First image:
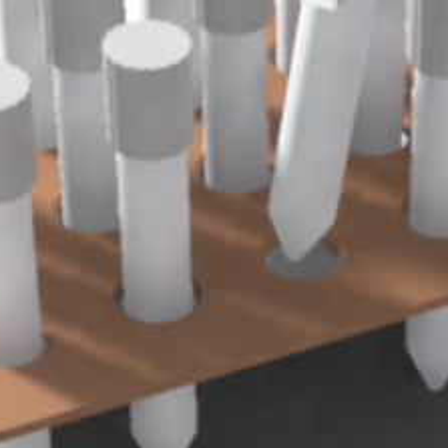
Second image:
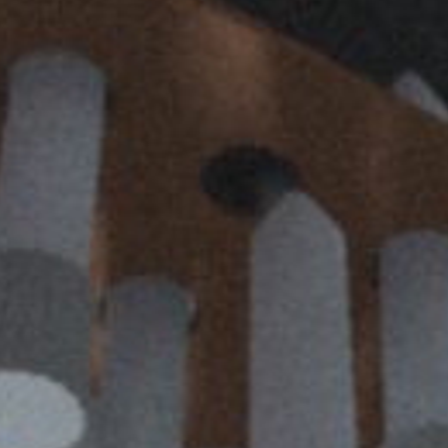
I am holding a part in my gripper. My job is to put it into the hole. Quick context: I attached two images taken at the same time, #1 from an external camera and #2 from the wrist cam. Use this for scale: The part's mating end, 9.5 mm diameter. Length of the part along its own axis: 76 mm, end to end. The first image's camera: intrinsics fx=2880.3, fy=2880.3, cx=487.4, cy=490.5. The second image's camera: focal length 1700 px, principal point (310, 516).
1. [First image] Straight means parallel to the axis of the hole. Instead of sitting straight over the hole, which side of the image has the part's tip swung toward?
Left
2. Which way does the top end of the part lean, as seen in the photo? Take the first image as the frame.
Right
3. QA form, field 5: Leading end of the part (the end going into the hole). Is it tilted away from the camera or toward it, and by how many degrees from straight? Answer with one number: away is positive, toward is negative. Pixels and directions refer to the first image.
5.8°
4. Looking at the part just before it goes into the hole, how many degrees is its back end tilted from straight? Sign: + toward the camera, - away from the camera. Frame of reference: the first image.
+5.8°
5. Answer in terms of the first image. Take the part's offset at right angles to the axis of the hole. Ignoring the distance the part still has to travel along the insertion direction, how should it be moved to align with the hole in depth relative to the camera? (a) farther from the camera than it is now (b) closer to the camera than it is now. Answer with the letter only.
a
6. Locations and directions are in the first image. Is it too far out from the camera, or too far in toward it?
Too far in toward the camera, 5.2 mm.
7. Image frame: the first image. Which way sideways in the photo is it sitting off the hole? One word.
left
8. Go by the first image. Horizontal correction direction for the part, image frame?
right
